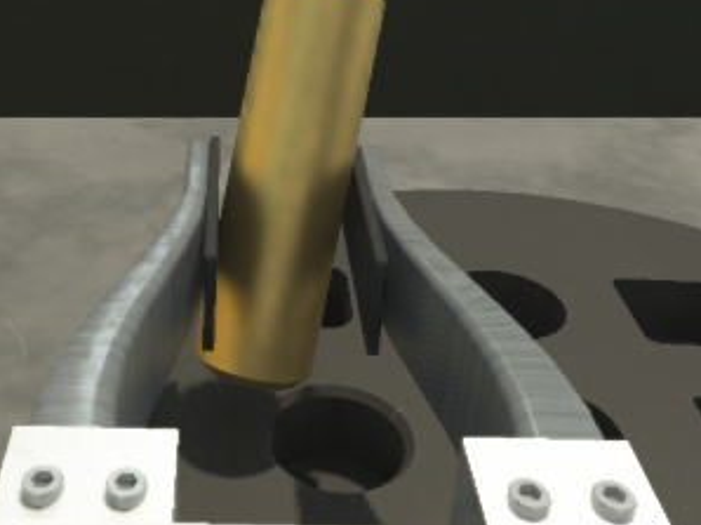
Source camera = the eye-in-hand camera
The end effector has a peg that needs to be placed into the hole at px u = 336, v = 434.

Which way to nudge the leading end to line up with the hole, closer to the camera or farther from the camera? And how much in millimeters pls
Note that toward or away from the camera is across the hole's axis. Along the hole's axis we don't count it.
1.8 mm closer

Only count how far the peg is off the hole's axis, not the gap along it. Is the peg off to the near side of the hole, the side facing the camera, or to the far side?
far

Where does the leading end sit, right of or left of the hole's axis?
Left

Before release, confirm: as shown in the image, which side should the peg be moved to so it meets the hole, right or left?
Right

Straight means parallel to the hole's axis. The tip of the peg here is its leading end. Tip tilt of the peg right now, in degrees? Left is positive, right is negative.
+8°

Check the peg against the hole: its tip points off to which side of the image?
Left

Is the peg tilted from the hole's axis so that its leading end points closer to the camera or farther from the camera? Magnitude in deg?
20 deg closer

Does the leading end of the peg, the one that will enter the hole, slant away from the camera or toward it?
toward
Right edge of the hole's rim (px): (405, 441)
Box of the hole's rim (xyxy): [269, 389, 405, 485]
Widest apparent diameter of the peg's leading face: 97 px
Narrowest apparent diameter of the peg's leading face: 30 px
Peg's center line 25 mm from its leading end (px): (278, 229)
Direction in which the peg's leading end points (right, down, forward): [-0.20, 0.98, -0.01]
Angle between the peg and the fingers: 113 deg
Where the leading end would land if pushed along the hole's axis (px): (248, 419)
